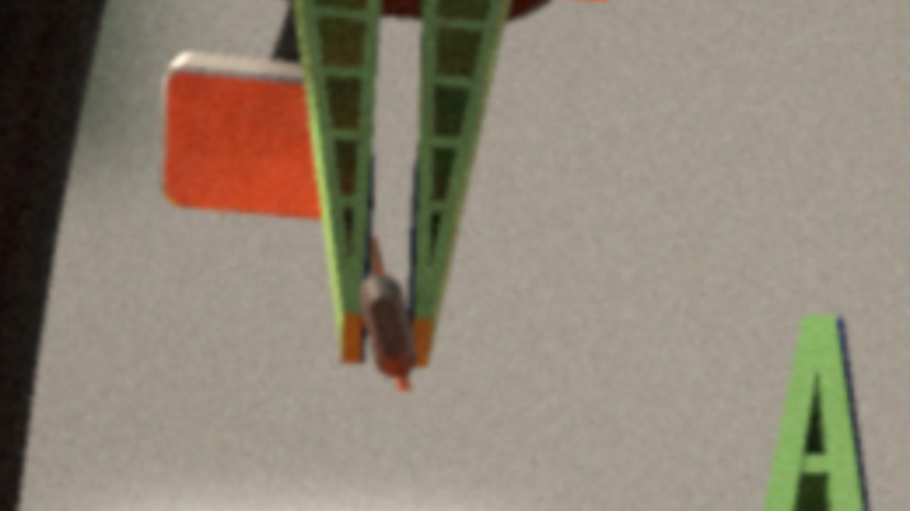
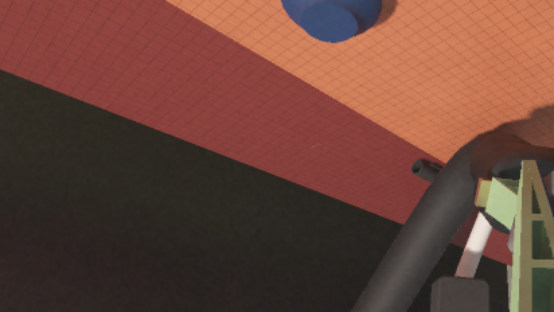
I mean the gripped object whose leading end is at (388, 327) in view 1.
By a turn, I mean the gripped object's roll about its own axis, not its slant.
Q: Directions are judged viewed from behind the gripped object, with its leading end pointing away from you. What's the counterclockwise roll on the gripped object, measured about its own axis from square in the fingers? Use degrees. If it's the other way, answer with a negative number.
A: -16
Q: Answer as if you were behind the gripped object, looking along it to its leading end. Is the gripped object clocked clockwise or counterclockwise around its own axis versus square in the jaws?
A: clockwise
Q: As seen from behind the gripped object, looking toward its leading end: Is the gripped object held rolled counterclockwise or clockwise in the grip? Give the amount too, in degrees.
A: 16° clockwise
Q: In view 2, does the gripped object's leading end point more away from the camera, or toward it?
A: away
